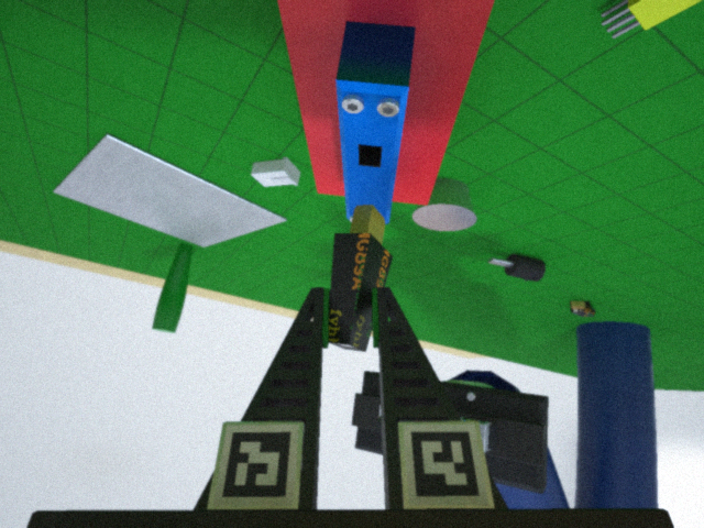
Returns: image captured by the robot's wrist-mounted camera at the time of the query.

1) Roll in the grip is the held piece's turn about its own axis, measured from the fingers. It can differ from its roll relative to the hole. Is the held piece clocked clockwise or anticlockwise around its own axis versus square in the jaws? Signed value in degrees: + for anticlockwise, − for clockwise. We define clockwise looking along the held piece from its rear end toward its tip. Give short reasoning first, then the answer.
Across its tip, its midline runs from (363, 211) to (378, 211)
Square in the fingers, that would run from (362, 210) to (379, 213)
So it's rolled about 25° anticlockwise
=> 25

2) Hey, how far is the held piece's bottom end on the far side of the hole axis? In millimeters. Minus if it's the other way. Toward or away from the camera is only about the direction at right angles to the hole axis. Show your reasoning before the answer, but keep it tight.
Tip at (371, 211), hole at (369, 156)
Gap along the axis ≈ 20.1 mm
Pushed straight in, it lands at (378, 153)
Its miss has a component of 4.0 px nearer to the camera
Scale that way ≈ 1.75 px/mm
Offset = 4.0 / 1.75 = 2.3 mm
=> -2.3

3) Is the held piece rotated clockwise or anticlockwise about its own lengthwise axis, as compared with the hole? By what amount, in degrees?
Anticlockwise, 24°

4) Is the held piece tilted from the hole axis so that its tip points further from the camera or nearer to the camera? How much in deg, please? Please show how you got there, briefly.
If it were straight, the held piece would be seen about 65° from end-on
It's seen about 66° from end-on
Its rear end leans 66 - 65 = 1° further from the camera, so its tip points nearer to the camera
=> Nearer, 1°

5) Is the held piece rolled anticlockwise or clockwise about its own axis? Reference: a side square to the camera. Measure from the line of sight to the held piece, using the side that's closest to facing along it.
Anticlockwise
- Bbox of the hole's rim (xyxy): [359, 144, 381, 167]
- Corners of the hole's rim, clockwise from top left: (359, 144), (381, 147), (379, 167), (359, 164)
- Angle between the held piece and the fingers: 24°
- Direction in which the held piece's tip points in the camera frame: [0.17, -0.94, 0.29]
